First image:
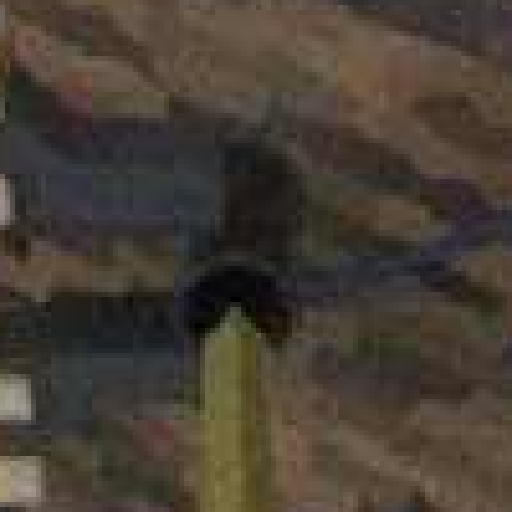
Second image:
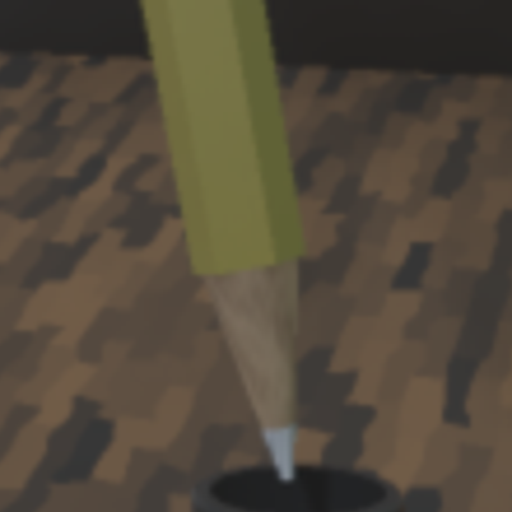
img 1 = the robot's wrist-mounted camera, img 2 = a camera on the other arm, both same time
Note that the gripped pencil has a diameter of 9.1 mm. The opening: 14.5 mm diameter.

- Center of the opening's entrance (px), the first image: (235, 313)
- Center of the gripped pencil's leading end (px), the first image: (235, 311)
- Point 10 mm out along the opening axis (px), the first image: (234, 350)
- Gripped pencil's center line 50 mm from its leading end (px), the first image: (239, 454)
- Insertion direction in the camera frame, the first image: [0.01, -0.61, 0.79]
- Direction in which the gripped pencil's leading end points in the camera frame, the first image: [-0.02, -0.45, 0.89]
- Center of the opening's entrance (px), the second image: (297, 489)
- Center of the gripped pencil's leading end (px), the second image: (287, 478)
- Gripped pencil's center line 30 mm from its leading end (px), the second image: (221, 106)
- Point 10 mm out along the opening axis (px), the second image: (300, 370)
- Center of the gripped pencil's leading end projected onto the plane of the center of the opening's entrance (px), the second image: (287, 489)
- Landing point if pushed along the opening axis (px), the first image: (235, 308)
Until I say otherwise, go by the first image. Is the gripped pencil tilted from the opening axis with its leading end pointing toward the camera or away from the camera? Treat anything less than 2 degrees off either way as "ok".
Away
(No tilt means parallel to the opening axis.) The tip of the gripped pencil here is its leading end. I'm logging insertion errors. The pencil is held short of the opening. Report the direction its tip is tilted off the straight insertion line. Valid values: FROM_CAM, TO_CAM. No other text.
FROM_CAM
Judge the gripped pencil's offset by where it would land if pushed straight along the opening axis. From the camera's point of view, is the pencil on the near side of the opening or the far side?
The near side.
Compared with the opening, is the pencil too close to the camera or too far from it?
Too close
